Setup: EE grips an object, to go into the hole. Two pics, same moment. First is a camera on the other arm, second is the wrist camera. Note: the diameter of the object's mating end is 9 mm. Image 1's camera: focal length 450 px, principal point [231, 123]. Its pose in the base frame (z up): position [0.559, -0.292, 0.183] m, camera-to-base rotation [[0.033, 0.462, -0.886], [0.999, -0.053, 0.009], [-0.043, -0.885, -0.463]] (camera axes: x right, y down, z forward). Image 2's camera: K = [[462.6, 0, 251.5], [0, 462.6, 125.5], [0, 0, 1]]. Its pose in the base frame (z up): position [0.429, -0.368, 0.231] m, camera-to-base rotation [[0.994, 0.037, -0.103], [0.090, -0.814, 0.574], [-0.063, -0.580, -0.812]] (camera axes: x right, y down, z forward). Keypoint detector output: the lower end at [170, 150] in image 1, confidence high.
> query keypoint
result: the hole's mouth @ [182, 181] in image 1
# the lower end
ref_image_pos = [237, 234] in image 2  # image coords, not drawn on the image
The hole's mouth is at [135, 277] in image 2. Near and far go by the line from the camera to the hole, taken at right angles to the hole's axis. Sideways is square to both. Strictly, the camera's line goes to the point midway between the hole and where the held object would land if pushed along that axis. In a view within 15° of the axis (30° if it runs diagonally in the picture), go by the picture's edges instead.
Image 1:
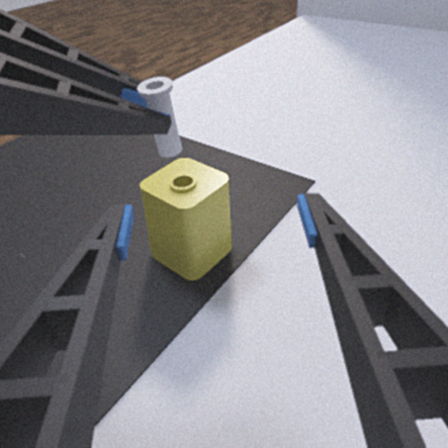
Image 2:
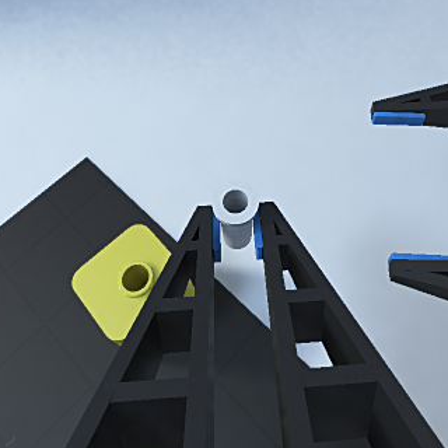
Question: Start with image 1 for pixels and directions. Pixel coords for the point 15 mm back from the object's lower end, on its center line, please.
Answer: [162, 117]
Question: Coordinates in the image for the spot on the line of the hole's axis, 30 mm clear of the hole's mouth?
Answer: [177, 130]
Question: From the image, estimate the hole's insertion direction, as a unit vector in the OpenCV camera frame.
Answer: [0.04, 0.89, 0.46]
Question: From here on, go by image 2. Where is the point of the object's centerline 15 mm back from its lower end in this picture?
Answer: [236, 218]
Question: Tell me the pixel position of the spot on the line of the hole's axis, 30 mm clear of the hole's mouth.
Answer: [112, 250]
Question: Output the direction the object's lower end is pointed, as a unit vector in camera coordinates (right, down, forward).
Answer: [-0.01, 0.51, 0.86]
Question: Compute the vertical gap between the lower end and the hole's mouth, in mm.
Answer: 45.4
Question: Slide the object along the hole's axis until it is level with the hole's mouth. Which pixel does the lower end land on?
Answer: [247, 280]
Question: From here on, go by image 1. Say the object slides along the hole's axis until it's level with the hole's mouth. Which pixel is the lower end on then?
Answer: [181, 241]
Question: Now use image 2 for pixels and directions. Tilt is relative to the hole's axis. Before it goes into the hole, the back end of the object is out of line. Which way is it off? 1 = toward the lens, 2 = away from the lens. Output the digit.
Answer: 1
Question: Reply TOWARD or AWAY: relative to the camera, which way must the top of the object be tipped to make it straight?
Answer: AWAY
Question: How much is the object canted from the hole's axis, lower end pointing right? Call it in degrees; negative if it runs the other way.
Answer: -1
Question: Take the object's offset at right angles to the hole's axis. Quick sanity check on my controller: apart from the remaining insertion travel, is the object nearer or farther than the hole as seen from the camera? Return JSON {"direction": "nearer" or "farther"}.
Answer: {"direction": "nearer"}
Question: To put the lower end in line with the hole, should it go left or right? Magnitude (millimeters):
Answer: 36.9 mm left
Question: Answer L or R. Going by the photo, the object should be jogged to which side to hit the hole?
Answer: L
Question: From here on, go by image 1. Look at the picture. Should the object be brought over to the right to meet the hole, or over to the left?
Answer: right
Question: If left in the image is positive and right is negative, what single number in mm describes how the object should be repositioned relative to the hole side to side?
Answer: -3.8 mm
